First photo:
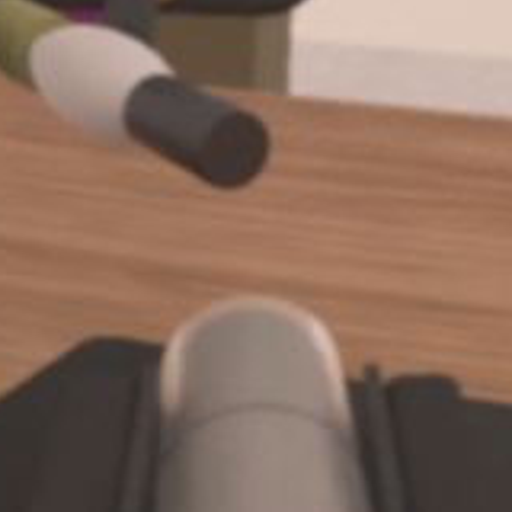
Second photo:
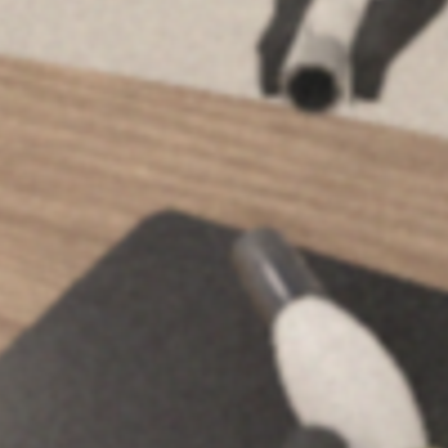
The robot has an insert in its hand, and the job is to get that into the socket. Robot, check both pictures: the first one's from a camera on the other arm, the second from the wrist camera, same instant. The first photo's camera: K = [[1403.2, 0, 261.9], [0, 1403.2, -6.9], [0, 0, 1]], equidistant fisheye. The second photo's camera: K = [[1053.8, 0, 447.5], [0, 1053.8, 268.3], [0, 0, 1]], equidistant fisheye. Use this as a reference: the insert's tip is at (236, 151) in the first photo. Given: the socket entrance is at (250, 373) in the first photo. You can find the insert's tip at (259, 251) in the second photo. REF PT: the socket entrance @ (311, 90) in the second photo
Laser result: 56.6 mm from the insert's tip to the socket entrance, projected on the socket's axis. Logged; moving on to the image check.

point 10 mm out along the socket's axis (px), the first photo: (247, 320)
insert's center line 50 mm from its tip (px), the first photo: (61, 61)
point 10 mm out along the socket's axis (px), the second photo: (304, 113)
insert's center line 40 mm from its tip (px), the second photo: (359, 412)
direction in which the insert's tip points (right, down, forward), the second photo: [-0.46, -0.54, 0.71]
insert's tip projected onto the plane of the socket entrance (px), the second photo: (311, 89)
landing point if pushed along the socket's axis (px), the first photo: (252, 371)
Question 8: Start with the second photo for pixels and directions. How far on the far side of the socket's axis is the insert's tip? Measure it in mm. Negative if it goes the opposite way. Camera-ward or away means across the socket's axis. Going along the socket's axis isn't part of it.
-0.1
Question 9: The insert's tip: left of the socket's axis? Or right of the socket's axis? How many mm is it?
left, 0.2 mm
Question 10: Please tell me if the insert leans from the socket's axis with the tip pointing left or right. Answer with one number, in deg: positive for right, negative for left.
-27.5
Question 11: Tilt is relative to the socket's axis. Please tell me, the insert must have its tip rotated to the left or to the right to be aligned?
To the right.
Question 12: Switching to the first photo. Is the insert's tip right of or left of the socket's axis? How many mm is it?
right, 0.1 mm
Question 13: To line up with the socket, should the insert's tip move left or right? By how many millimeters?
left, 0.1 mm
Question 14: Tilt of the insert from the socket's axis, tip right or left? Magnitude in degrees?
right, 29.1°
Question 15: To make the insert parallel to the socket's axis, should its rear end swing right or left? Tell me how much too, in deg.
right, 29.1°
